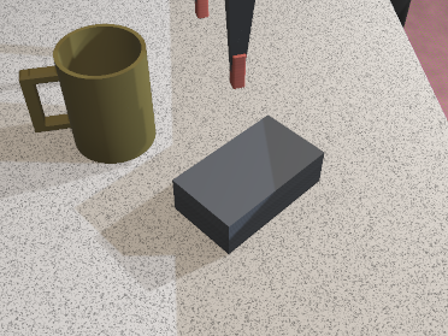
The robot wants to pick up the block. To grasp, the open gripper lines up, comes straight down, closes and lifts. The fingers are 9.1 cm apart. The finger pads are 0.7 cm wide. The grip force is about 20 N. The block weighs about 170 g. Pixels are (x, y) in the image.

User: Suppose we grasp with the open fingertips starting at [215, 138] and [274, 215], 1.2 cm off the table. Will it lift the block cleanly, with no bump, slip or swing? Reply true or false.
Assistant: true
